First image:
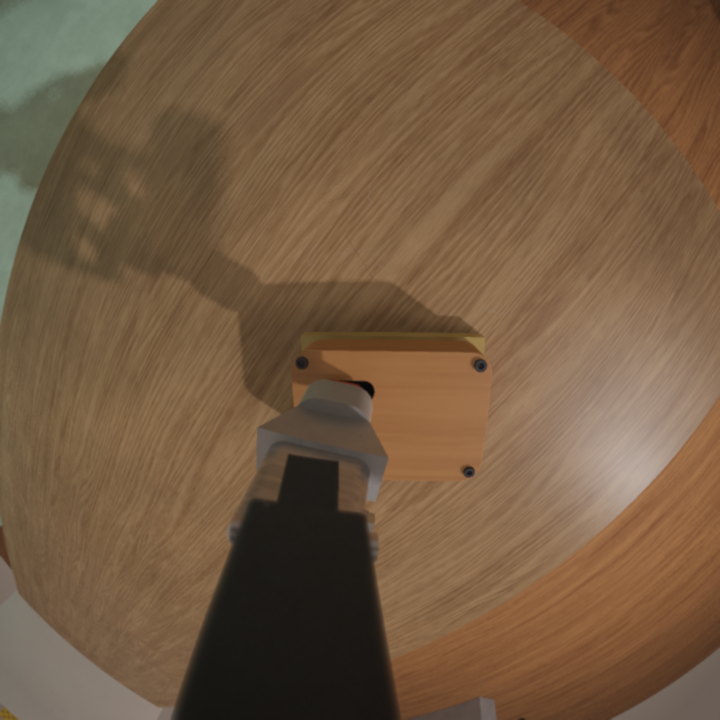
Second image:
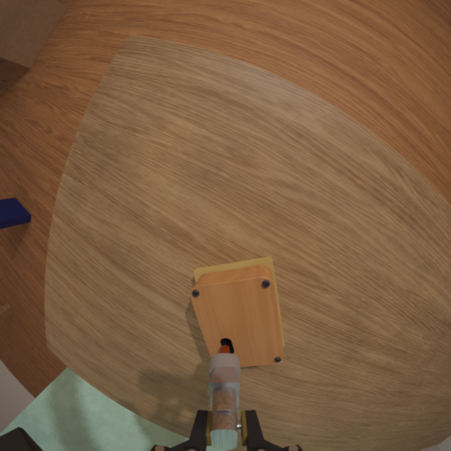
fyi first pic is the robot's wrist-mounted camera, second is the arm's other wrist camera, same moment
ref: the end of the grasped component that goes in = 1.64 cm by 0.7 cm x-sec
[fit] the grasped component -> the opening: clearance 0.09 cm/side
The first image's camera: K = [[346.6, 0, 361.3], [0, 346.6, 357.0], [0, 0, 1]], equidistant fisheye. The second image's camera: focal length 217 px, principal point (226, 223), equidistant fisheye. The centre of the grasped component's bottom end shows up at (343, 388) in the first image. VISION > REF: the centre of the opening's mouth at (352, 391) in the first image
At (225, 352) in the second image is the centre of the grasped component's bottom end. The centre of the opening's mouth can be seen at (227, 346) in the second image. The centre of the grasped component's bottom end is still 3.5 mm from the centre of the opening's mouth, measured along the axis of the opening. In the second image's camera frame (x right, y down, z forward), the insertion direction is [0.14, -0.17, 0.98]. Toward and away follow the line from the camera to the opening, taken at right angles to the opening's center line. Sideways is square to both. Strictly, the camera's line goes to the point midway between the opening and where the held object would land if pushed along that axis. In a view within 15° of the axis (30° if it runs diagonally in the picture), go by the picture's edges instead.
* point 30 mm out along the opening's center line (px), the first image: (340, 420)
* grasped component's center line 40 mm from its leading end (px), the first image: (324, 446)
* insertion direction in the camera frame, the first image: [0.11, -0.24, 0.96]
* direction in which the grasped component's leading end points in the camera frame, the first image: [0.10, -0.38, 0.92]
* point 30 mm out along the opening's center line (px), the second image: (221, 372)
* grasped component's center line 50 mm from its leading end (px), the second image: (224, 399)
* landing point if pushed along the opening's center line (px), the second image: (225, 349)
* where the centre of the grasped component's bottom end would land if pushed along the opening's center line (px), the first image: (344, 386)
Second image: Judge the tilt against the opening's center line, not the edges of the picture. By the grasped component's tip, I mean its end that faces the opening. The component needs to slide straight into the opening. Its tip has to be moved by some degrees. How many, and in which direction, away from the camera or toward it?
3 degrees, toward the camera.
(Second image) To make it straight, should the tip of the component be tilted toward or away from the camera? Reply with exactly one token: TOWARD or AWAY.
TOWARD
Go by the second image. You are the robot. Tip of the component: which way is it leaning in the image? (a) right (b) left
b
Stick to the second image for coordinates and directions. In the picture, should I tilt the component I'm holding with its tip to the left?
No
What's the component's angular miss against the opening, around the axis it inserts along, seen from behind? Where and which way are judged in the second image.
12 degrees clockwise
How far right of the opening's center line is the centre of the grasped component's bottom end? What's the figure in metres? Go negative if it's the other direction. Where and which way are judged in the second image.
-0.001
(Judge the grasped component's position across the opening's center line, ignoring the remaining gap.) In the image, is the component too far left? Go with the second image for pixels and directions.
Yes
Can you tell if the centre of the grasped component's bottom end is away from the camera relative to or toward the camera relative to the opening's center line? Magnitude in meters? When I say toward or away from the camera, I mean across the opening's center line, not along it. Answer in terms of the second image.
away, 0.004 m
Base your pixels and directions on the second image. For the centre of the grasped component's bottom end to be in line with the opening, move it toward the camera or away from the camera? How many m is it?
toward, 0.004 m
